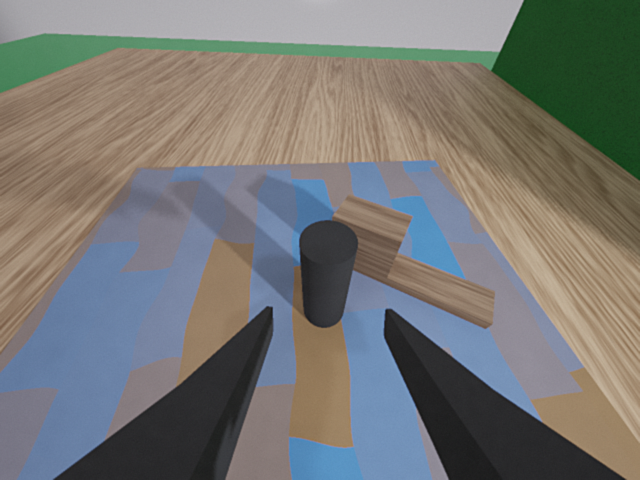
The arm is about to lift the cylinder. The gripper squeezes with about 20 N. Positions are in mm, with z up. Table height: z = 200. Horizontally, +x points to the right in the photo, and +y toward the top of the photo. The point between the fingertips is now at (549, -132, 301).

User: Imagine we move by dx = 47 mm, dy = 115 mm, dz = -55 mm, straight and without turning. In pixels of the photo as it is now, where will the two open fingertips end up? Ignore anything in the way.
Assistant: (348, 223) and (400, 224)

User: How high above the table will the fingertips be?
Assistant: 46 mm

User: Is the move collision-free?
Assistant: No.

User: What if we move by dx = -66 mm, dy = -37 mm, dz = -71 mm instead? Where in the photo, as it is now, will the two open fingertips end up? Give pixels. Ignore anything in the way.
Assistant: (160, 438) and (248, 439)

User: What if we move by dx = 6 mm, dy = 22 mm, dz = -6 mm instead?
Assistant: (292, 282) and (385, 284)
